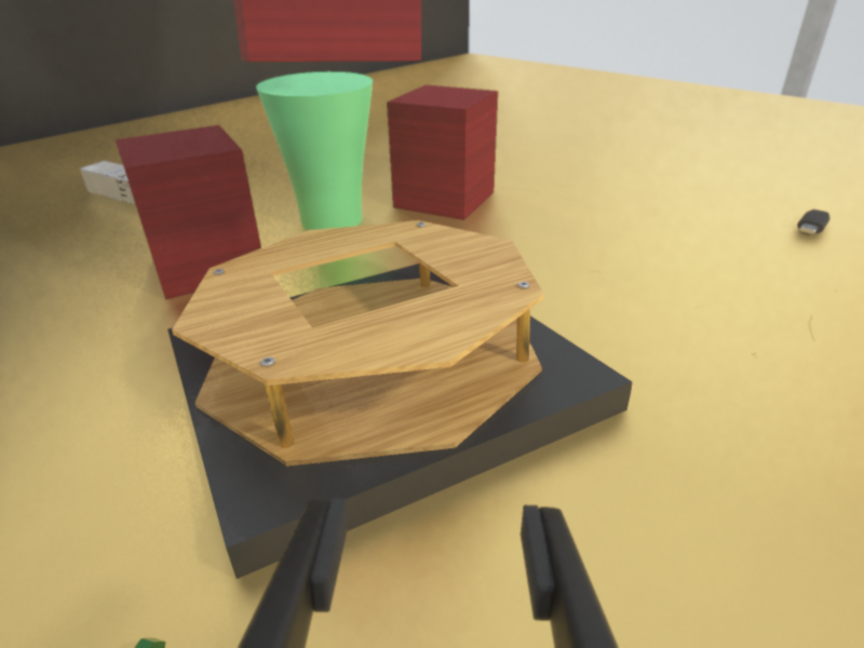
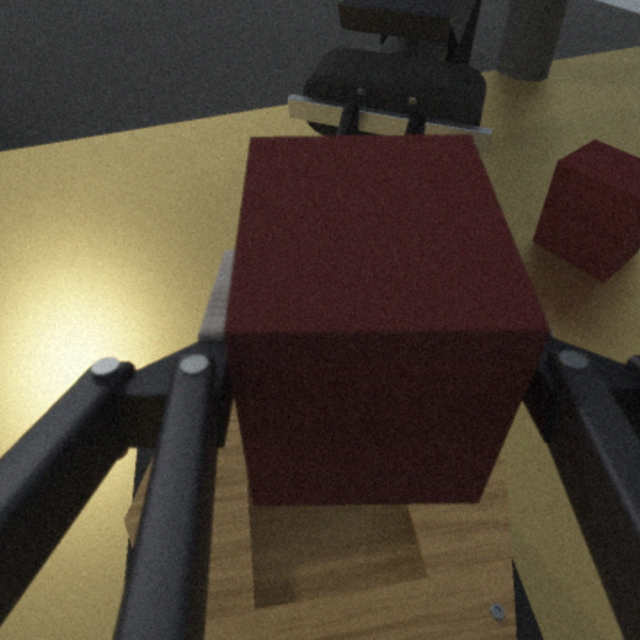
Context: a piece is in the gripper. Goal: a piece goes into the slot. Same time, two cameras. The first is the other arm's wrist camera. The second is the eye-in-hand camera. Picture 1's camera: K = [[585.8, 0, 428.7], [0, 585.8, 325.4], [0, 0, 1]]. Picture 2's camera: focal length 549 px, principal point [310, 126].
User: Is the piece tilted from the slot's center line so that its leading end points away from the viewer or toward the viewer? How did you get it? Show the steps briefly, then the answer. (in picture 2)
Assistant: If it were straight, the piece would be seen about 32° from end-on
It's seen about 28° from end-on
Its rear end leans 32 - 28 = 4° toward the viewer, so its leading end points away from the viewer
Answer: Away
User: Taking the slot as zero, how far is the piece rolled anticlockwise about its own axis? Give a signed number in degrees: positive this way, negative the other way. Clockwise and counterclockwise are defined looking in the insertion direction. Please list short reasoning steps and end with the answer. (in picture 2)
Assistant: Across its leading end, its midline runs from [260, 395] to [453, 393]
Matched to the slot, that would run from [260, 410] to [449, 379]
So it's rolled about 9° clockwise
Answer: -9
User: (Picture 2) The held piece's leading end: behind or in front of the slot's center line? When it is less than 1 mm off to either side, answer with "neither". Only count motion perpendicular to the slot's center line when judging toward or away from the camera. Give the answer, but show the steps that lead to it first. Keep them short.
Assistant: Picture 2: leading end at [357, 394], slot at [327, 494]
Picture 1: leading end at [324, 60], slot at [359, 278]
Let g be the gap along the axis, d the offset away from picture 2's camera, and s the offset to the right in picture 2
s ≈ 2.8 mm
In picture 2 it looks 24.0 mm out along the axis: 0.4 g + 0.92 d - 0.01 s = 24.0
In picture 1 it looks 75.3 mm out along the axis: 0.92 g - 0.4 d + 0.03 s = 75.3
Solving: g = 78.3 mm, d = -7.9 mm
Answer: In front
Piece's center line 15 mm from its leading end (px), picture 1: [321, 10]
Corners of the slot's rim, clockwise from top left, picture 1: [270, 272], [395, 241], [459, 286], [312, 327]
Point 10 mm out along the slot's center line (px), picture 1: [356, 255]
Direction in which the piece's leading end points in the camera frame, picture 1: [0.00, 0.91, 0.42]
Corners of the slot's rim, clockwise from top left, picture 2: [243, 425], [382, 408], [429, 577], [254, 609]
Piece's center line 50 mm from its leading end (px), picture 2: [366, 275]
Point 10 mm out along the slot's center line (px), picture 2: [330, 481]
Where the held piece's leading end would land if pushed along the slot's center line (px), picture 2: [330, 521]
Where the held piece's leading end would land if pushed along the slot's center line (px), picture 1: [353, 271]
